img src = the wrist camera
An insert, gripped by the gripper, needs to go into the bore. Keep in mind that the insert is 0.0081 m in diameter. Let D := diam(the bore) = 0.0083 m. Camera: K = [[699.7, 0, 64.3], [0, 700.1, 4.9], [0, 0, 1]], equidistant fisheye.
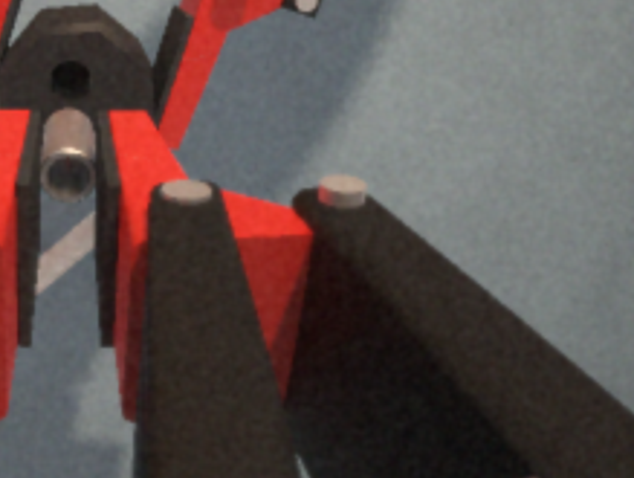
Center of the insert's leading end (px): [68, 132]
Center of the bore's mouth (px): [70, 81]
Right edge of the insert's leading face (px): [93, 132]
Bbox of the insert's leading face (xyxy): [44, 109, 93, 155]
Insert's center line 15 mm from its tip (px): [68, 163]
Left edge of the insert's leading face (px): [44, 132]
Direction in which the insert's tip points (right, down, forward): [0.01, -0.13, 0.99]
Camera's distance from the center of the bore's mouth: 13.6 cm
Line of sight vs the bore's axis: 14°
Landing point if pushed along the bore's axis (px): [69, 98]
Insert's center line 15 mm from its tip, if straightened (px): [68, 163]
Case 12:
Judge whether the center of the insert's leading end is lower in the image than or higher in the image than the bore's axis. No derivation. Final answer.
Lower
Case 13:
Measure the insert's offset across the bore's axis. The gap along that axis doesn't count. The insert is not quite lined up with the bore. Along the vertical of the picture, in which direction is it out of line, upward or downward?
Downward
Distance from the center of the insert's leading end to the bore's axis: 3.4 mm
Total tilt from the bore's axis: 0°
